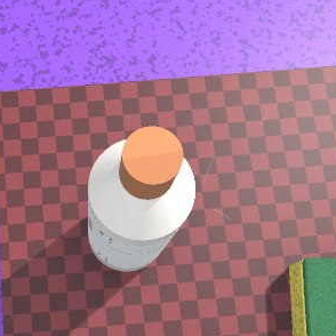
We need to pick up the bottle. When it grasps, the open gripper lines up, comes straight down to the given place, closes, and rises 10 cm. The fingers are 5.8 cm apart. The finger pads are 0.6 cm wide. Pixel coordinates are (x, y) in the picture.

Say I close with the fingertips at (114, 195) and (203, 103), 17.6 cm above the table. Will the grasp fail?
Yes.
